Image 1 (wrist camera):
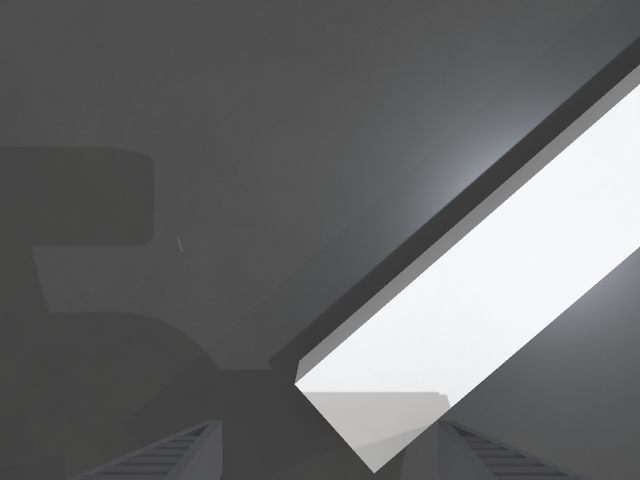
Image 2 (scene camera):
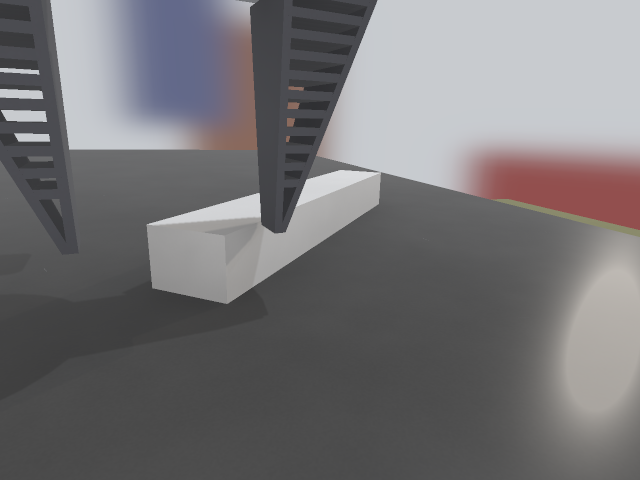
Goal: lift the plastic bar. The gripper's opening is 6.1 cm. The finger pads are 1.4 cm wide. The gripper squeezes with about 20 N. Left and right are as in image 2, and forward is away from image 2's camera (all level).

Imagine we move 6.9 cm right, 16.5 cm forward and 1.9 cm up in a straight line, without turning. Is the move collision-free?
Yes
